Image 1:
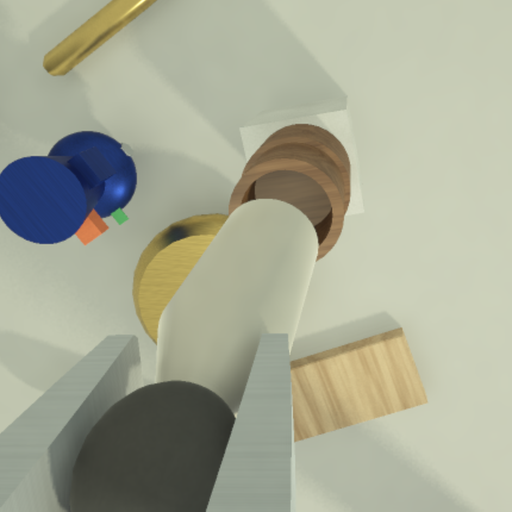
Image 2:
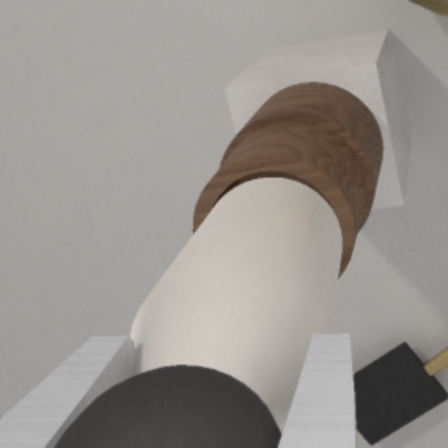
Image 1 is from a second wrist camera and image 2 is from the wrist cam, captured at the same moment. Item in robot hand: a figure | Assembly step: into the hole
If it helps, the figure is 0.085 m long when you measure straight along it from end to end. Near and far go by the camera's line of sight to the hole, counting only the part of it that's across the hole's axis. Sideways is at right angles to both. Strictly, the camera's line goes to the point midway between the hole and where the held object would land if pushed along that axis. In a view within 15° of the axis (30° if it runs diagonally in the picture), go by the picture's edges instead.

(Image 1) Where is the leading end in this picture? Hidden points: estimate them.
(270, 242)
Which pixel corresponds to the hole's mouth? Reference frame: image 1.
(286, 214)
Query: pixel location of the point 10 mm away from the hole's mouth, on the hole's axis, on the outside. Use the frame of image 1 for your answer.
(282, 226)
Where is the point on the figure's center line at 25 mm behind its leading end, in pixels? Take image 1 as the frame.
(247, 292)
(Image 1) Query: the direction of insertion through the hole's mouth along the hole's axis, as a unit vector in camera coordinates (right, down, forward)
[0.01, -0.21, 0.98]
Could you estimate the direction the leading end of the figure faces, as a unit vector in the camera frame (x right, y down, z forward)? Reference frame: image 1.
[0.09, -0.32, 0.94]
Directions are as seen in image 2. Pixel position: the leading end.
(273, 243)
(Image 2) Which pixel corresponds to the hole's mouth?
(273, 232)
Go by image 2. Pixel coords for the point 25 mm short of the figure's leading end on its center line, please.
(250, 297)
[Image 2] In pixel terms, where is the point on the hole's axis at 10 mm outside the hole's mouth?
(263, 253)
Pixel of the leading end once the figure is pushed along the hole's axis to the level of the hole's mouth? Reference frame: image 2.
(286, 216)
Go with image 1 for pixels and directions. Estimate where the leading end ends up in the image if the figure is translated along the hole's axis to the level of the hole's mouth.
(277, 226)
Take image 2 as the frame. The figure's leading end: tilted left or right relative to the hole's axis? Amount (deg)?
1.1 degrees left
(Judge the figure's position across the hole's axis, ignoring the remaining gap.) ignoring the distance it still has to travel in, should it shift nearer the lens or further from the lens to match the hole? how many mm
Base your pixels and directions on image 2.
further from the lens, 4.8 mm
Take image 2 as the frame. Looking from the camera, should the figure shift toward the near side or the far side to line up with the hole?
Far side
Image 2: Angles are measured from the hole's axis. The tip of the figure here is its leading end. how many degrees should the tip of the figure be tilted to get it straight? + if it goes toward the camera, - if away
+7.5°
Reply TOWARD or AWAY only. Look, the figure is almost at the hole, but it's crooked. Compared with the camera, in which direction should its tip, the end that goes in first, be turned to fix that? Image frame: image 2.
TOWARD
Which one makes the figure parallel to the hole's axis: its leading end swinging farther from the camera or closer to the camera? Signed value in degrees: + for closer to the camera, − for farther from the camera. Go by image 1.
-7.3
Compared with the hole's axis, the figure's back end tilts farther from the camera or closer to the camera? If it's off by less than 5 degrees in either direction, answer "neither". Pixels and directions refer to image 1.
Farther
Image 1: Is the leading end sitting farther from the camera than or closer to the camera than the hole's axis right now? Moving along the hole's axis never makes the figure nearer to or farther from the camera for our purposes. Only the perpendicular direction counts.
Farther
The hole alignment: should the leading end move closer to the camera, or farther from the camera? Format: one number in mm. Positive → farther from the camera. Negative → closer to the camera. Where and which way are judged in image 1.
-4.7
